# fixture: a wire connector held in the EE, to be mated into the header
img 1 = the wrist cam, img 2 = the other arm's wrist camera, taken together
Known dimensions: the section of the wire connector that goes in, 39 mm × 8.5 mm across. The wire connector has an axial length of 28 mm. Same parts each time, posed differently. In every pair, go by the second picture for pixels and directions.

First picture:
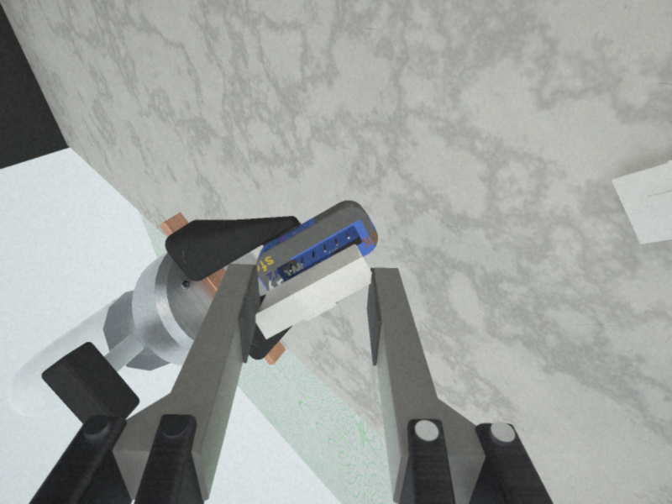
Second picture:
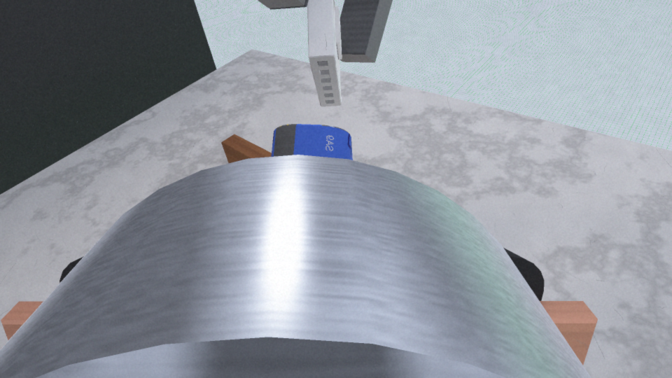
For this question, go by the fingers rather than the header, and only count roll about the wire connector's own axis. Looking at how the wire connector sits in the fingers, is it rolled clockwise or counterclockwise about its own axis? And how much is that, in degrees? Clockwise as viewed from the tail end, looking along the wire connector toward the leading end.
Counterclockwise, 31 degrees

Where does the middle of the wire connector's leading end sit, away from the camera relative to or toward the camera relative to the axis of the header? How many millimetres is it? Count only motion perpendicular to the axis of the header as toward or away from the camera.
Toward, 2.3 mm
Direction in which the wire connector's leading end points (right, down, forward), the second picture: [0.04, 0.97, -0.23]

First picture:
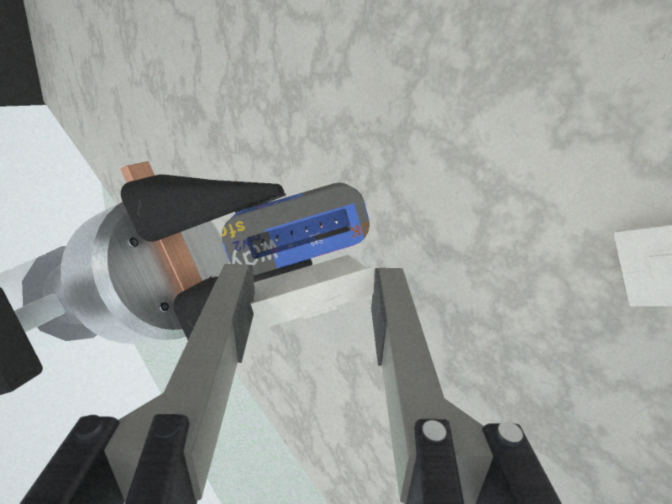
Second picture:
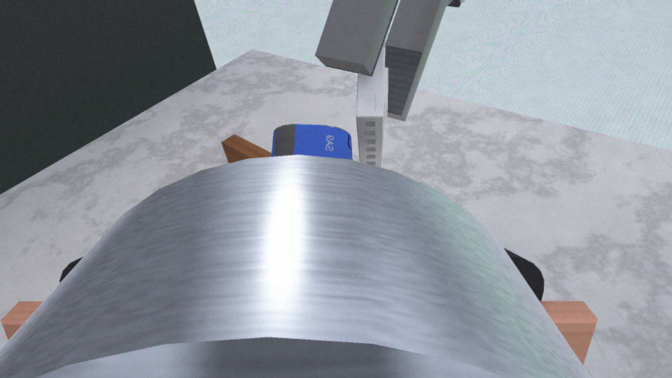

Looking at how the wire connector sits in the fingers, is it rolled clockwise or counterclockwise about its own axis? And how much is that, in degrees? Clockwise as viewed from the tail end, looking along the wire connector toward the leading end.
Counterclockwise, 16 degrees

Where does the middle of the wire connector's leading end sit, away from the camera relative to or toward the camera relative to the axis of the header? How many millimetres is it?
Toward, 4.2 mm
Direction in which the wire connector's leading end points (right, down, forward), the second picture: [-0.05, 0.93, -0.35]
